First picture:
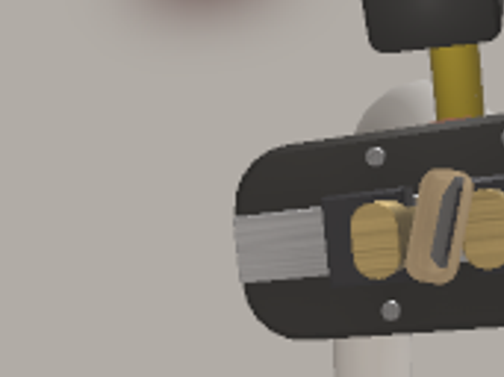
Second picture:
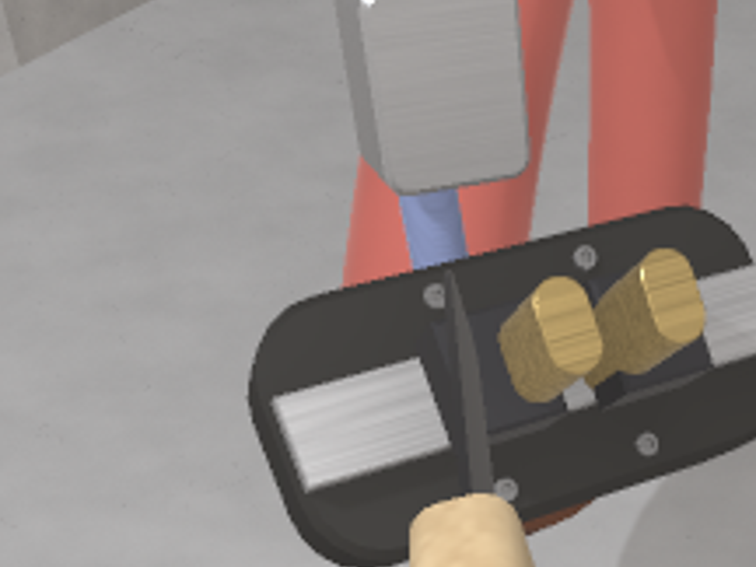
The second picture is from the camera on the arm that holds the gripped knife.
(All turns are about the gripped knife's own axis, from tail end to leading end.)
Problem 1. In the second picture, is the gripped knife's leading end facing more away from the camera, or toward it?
Away
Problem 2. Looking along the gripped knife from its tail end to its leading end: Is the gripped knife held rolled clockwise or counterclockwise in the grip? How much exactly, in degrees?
16° counterclockwise
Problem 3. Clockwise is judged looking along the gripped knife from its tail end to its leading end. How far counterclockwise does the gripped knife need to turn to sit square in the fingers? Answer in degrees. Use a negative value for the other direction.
-16
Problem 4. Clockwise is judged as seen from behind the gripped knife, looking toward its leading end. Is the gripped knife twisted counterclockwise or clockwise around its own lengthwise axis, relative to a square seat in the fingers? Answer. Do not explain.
Counterclockwise
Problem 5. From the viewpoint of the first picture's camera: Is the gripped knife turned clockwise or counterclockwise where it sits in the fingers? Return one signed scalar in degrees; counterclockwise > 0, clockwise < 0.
-16
